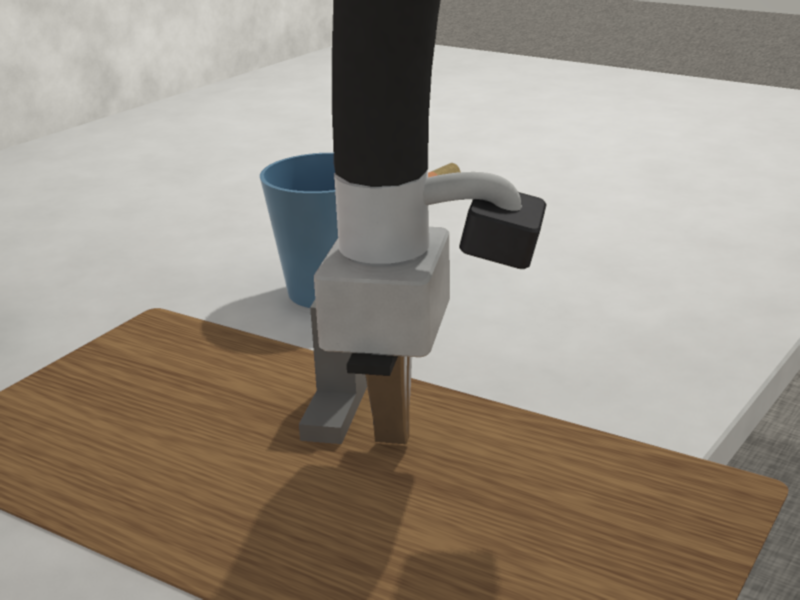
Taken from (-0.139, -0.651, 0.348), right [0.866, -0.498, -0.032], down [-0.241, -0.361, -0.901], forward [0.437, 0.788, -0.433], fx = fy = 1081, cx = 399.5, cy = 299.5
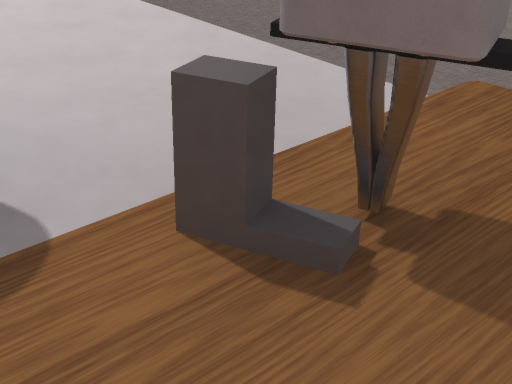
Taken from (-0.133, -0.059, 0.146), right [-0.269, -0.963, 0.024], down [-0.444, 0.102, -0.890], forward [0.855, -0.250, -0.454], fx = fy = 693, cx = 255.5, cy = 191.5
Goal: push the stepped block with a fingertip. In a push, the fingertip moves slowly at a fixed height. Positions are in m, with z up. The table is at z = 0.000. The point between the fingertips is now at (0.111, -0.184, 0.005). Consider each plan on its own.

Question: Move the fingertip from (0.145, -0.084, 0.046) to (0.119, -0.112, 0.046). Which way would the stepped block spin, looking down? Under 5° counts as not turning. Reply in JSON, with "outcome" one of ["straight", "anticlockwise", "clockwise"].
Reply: {"outcome": "straight"}

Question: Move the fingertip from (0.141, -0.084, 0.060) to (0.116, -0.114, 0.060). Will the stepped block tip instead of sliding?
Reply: No.

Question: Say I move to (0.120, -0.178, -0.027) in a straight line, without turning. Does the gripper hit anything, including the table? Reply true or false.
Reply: true

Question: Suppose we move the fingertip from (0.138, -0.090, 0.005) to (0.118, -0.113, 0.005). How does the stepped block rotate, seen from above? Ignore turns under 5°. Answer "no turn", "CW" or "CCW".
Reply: no turn

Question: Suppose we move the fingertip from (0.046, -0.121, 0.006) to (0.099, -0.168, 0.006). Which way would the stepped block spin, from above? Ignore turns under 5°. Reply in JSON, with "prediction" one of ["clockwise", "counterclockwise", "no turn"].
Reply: {"prediction": "counterclockwise"}

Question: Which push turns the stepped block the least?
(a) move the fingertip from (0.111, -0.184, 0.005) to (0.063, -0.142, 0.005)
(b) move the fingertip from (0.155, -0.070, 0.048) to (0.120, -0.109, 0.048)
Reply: (b)

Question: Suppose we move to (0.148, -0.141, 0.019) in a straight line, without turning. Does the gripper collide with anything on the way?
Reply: No.

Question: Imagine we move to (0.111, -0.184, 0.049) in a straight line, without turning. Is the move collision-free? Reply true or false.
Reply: true

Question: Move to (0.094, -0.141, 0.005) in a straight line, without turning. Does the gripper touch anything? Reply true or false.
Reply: true
